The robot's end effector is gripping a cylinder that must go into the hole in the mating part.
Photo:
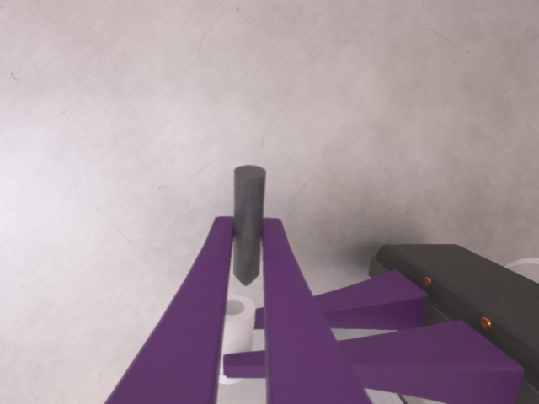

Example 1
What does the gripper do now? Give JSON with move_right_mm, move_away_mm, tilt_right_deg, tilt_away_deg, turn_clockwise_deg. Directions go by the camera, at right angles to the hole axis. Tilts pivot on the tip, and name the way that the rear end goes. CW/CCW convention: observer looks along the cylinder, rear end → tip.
{"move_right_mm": -4.8, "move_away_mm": 2.7, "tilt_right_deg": 2, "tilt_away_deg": 16, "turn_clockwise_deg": 0}
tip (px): (246, 283)
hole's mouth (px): (232, 307)
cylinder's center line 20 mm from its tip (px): (247, 240)
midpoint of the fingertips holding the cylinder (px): (248, 221)
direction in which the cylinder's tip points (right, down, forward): [-0.07, 0.87, 0.49]
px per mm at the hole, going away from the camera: 1.5
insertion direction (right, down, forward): [-0.08, 0.97, 0.23]
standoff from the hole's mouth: 12.3 mm
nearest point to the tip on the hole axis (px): (233, 279)
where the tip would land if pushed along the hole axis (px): (244, 311)
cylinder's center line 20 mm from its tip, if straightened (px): (249, 233)
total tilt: 16°
